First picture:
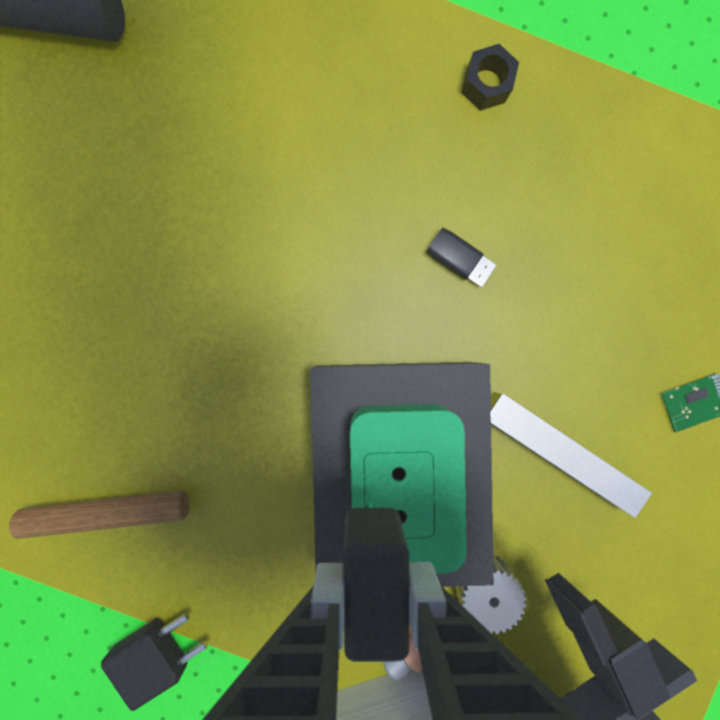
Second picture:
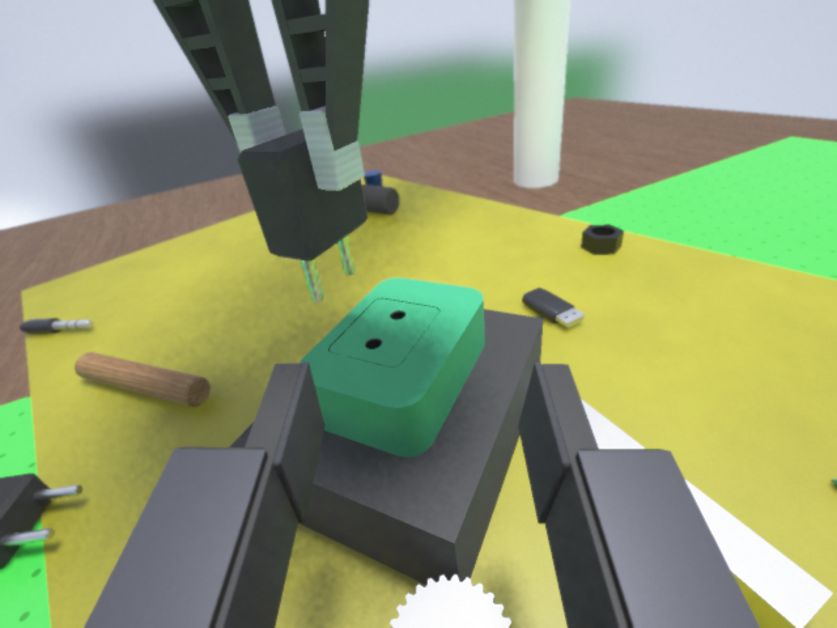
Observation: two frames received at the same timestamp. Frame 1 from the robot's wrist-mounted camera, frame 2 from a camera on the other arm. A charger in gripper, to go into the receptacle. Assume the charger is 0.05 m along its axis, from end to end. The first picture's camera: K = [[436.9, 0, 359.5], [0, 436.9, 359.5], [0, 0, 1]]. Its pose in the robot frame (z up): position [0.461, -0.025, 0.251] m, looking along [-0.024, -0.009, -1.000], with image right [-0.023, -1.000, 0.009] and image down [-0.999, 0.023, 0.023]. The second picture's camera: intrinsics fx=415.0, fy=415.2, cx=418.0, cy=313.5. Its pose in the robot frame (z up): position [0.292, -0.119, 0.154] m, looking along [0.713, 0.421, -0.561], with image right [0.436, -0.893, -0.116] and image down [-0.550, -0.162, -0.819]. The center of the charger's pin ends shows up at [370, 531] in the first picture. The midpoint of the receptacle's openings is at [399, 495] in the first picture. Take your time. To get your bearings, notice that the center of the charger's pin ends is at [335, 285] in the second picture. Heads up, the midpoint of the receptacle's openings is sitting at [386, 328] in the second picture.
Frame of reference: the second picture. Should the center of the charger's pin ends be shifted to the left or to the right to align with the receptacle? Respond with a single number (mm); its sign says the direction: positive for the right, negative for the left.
14.7
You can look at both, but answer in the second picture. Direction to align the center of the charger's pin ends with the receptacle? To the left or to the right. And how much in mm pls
right, 14.7 mm
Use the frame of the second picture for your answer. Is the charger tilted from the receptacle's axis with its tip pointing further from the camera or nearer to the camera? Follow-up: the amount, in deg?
further, 0.1°
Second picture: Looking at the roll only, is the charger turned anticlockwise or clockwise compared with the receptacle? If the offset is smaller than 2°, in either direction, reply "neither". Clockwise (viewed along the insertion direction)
neither
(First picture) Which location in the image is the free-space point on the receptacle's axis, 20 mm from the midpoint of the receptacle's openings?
[404, 512]
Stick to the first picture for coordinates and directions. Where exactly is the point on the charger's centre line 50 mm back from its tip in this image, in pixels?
[377, 606]
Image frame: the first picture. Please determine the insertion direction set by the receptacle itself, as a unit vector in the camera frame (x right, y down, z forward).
[-0.01, -0.02, 1.00]
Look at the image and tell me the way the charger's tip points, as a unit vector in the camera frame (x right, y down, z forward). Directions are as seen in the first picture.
[-0.01, -0.02, 1.00]
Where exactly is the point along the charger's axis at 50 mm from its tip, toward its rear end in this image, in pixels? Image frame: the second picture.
[296, 137]
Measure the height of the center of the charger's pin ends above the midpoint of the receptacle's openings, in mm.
20.9 mm
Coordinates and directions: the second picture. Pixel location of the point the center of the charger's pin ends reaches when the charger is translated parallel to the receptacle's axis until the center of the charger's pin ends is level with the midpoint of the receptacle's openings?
[347, 332]
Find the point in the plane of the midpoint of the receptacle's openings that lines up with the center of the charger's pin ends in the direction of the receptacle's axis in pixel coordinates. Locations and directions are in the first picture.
[368, 511]
